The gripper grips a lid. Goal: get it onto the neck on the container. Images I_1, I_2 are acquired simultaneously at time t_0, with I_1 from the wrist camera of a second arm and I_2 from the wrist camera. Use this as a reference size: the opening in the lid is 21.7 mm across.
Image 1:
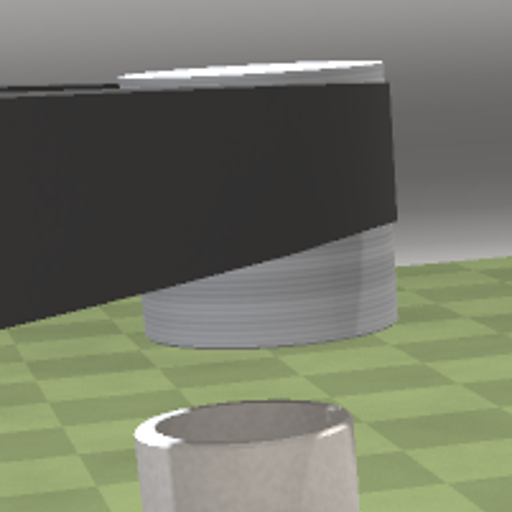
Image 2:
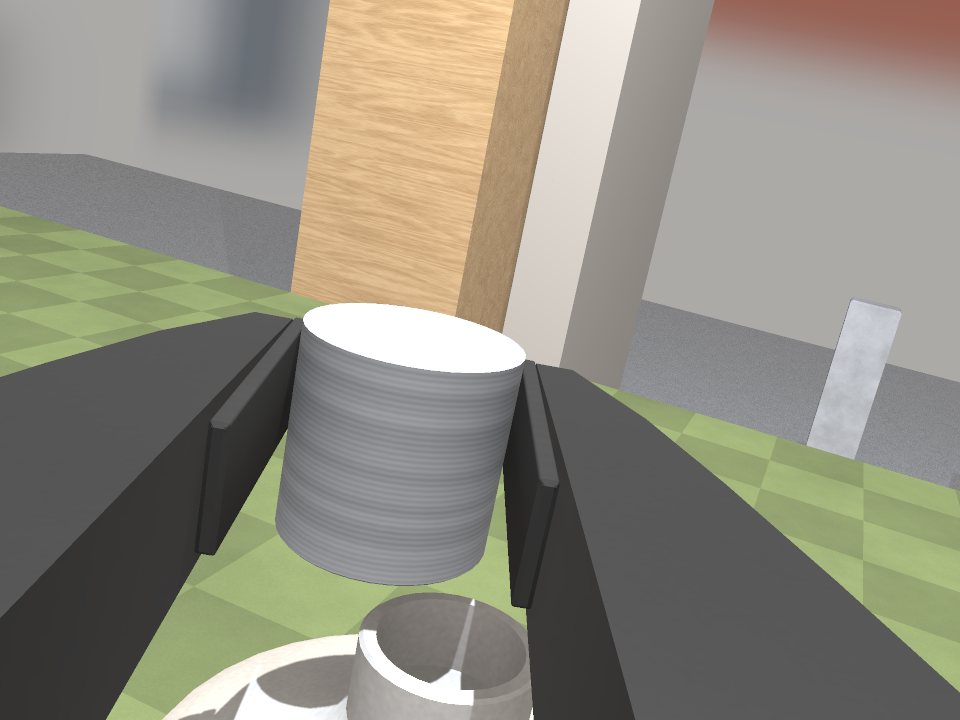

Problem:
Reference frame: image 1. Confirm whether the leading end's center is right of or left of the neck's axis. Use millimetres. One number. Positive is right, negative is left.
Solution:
3.6

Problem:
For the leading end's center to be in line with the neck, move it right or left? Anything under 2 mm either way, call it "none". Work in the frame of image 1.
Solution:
Left

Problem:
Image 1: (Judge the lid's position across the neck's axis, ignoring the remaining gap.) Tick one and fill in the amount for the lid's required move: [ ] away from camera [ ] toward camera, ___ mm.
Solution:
Toward camera, 14.5 mm

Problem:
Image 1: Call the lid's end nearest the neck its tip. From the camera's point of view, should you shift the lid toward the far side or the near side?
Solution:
The near side
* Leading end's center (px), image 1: [272, 327]
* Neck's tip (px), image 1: [243, 421]
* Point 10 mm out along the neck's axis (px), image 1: [234, 315]
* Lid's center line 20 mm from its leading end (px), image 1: [255, 121]
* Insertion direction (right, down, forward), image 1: [0.05, 0.93, 0.35]
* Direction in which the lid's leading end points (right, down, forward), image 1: [0.05, 0.93, 0.35]
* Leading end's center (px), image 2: [381, 530]
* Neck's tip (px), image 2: [451, 641]
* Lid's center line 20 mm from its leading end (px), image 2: [408, 375]
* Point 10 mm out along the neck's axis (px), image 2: [468, 562]
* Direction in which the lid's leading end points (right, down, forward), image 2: [-0.19, 0.94, 0.27]
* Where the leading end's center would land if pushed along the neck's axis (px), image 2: [373, 576]
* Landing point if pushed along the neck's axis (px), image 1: [277, 390]
